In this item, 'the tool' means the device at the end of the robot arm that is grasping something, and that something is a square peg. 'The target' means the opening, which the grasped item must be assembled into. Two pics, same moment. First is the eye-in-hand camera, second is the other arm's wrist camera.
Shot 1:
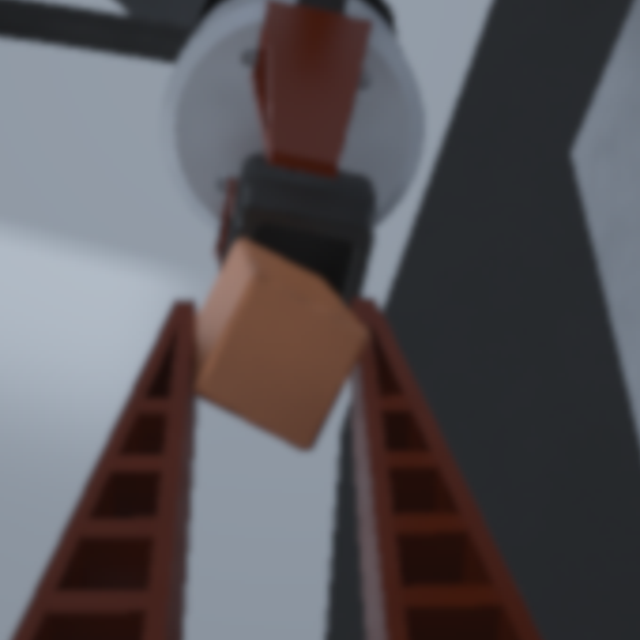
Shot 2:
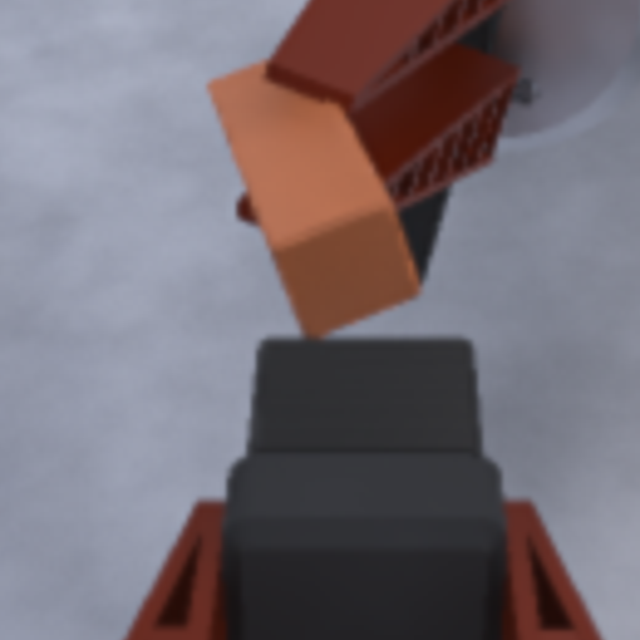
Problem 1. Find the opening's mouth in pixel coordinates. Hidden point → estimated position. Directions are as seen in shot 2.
x=365, y=417

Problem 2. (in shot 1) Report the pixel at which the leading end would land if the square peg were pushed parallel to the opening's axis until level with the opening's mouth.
x=263, y=262

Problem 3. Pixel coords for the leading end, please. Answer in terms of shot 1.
x=259, y=305

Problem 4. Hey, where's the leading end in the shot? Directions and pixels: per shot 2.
x=348, y=274

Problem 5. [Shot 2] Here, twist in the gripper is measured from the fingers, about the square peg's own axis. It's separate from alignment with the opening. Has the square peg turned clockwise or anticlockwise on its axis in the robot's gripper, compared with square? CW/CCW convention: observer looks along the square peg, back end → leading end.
Clockwise

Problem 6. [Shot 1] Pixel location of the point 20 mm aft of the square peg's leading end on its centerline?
x=268, y=326

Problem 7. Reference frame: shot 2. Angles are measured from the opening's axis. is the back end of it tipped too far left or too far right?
left

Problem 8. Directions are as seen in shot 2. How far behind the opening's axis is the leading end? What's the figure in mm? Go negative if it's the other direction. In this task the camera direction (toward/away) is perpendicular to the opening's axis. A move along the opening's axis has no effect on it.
-6.1

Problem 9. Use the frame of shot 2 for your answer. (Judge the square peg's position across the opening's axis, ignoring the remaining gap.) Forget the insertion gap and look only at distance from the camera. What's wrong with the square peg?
Too close to the camera.

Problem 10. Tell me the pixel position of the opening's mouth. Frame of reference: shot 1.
x=296, y=281

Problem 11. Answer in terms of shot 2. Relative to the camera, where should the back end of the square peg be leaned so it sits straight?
Toward the camera

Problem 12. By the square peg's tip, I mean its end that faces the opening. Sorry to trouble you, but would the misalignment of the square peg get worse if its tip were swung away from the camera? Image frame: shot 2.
No

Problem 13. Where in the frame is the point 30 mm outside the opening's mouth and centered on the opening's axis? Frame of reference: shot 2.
x=366, y=258

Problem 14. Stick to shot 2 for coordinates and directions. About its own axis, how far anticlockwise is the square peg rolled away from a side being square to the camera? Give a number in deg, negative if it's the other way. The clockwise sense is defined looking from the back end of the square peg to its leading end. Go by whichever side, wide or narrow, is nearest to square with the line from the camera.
4

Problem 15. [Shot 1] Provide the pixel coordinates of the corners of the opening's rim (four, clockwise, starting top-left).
x=257, y=223, x=356, y=243, x=334, y=338, x=236, y=318

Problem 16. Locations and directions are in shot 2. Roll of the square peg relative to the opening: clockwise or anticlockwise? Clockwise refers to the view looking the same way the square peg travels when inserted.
Clockwise

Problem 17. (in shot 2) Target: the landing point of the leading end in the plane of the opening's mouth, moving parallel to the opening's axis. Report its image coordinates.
x=346, y=375

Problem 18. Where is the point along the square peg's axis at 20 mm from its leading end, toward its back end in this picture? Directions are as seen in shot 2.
x=311, y=191

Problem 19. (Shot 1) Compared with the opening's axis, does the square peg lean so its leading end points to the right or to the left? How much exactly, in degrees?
5° left

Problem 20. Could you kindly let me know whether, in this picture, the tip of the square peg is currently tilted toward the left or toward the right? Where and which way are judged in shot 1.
The tip is tilted toward the left.
